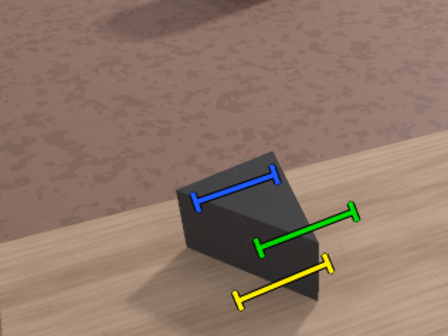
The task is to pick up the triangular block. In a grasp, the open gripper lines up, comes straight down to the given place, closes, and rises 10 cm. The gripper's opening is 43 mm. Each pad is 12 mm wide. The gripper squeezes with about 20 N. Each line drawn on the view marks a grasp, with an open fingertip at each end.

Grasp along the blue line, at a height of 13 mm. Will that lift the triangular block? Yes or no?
No
